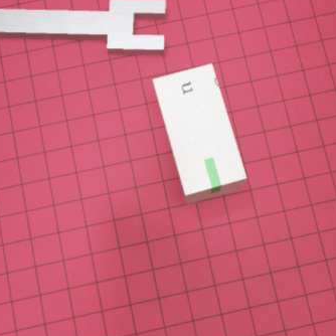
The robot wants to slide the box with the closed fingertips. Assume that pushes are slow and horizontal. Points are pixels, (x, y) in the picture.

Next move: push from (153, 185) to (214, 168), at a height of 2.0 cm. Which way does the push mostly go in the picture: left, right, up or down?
right

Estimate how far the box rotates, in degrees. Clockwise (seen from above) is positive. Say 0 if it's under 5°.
-37
